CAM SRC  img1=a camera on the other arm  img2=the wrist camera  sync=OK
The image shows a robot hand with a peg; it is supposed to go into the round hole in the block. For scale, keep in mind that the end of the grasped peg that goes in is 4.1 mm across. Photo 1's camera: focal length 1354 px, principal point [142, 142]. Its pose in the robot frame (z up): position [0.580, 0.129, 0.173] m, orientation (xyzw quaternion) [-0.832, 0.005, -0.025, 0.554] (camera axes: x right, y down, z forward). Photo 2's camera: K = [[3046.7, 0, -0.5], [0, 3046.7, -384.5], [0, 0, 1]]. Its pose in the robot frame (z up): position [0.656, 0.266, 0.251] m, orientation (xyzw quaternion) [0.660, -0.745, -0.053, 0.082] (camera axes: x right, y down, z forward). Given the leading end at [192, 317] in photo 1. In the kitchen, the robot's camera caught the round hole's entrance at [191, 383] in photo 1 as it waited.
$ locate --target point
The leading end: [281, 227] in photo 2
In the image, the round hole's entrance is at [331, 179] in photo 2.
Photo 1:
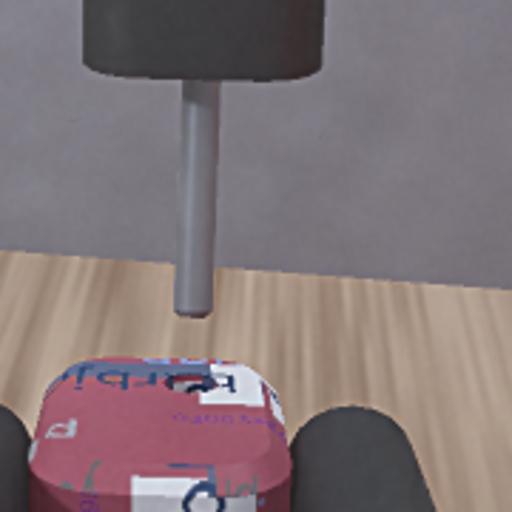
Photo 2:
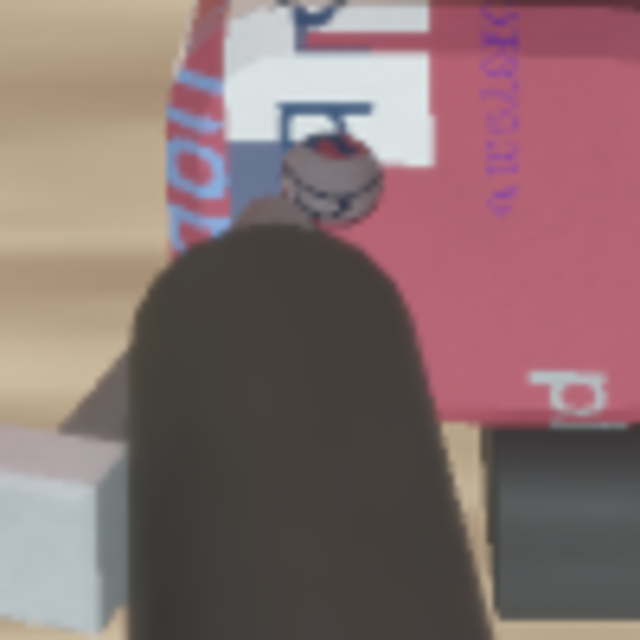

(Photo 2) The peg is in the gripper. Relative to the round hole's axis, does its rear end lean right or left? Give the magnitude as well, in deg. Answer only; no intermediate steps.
Left, 14°
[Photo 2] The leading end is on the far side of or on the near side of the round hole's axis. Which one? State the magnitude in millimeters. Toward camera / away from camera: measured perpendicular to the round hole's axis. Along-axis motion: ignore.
Far side, 0.3 mm
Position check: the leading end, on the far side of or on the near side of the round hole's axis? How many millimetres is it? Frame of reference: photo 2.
Far side, 0.3 mm
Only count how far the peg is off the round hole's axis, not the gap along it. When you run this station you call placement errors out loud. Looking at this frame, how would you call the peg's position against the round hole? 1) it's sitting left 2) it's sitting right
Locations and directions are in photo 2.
1
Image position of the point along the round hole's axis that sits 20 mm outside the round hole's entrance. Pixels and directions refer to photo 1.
[196, 193]
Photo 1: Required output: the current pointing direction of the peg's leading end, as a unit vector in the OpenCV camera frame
[-0.04, 1.00, -0.06]
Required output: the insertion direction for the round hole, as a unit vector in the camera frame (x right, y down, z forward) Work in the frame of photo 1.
[-0.02, 0.98, 0.19]
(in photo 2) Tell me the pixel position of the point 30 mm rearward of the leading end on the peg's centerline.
[68, 490]
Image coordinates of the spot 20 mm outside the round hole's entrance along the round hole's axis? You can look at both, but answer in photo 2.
[314, 346]
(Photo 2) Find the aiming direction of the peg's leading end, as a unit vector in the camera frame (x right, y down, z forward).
[0.39, -0.20, 0.90]
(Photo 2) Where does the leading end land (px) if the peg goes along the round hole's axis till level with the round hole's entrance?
[288, 179]
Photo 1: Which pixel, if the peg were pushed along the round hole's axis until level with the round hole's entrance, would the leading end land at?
[191, 375]
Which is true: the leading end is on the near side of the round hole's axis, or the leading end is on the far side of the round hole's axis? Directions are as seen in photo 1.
Far side
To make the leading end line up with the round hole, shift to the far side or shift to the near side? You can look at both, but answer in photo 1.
Near side
